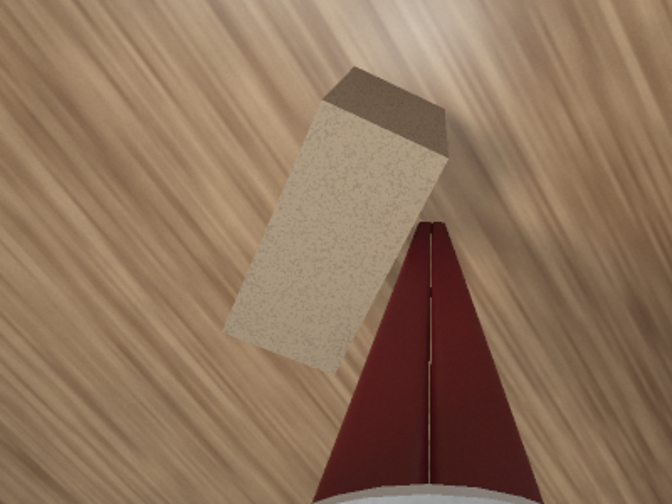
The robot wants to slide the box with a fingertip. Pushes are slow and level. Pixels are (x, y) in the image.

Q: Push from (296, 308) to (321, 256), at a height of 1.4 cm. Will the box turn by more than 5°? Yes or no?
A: No
